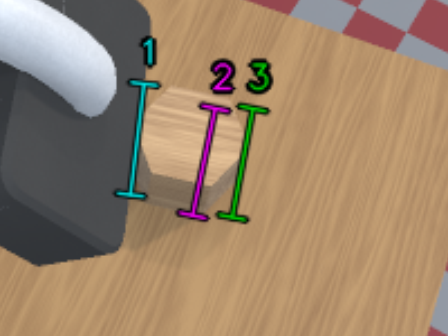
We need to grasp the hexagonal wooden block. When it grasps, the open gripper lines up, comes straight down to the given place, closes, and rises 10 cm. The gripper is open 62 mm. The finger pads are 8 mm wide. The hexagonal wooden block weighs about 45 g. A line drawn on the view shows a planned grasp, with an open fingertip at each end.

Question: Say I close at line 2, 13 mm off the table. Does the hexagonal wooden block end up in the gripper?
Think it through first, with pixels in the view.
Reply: Open fingertips: (192, 215) and (215, 108)
Way in: clear.
The fingers overlap it by 22 mm from their tips.
Width at the pads: 49 mm
Once gripped, the pads press on it head-on.
Weight: about 45 g
Center of mass: (186, 151), 10 mm horizontally from the middle of where it's gripped
The pads can hold that.
Answer: Yes.
